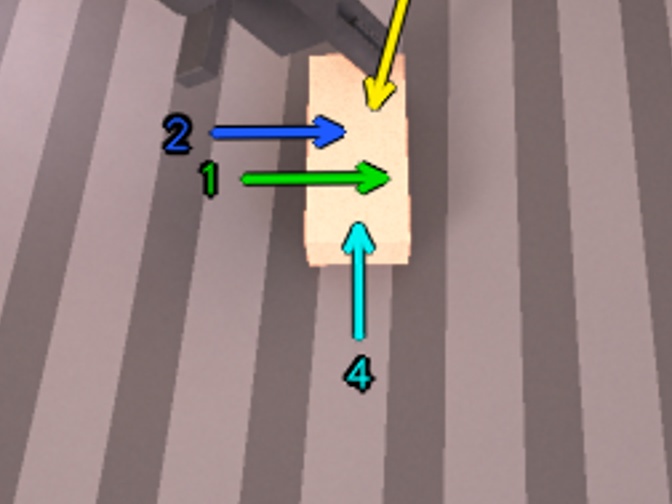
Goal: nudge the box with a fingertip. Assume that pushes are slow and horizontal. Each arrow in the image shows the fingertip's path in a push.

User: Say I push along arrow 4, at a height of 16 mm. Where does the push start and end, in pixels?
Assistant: From (359, 336) to (358, 227)

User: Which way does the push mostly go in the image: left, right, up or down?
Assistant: up

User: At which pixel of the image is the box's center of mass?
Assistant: (357, 157)

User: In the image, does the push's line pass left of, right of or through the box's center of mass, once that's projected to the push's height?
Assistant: Through it

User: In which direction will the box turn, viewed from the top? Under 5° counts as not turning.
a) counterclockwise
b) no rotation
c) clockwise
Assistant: b
